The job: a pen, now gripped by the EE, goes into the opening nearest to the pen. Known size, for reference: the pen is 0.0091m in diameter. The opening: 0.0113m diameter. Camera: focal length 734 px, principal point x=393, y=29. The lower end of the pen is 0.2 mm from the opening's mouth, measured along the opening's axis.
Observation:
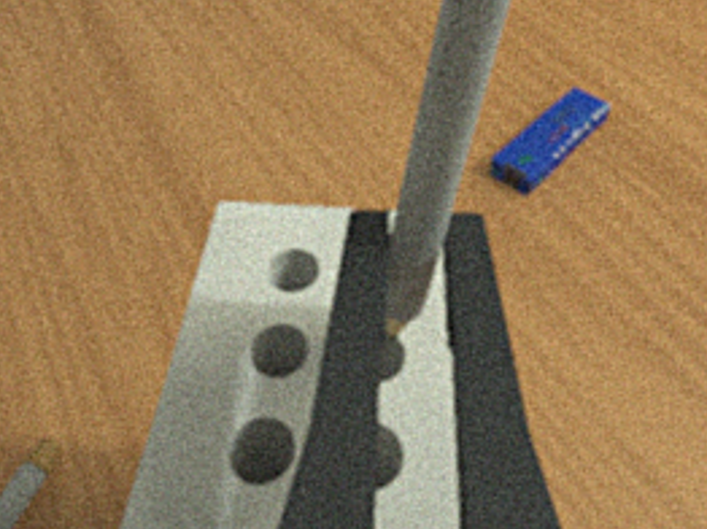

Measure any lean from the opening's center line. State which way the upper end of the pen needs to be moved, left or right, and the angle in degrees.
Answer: Left, 6 degrees

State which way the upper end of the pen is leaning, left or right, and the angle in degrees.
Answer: Right, 6 degrees

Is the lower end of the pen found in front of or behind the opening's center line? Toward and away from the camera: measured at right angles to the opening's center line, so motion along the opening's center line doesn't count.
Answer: Behind

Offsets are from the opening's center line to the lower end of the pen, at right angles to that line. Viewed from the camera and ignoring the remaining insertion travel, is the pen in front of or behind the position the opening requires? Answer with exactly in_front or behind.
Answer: behind

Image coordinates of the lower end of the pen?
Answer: x=391, y=339

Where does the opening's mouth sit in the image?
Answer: x=376, y=355

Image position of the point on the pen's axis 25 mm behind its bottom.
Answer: x=412, y=255

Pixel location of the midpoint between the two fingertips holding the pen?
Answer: x=415, y=218

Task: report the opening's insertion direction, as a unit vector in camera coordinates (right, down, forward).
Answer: [-0.04, 0.83, 0.55]

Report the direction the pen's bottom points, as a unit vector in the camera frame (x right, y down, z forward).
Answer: [-0.15, 0.82, 0.55]

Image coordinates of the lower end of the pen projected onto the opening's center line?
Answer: x=376, y=354

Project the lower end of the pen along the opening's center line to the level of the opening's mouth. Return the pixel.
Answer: x=391, y=340
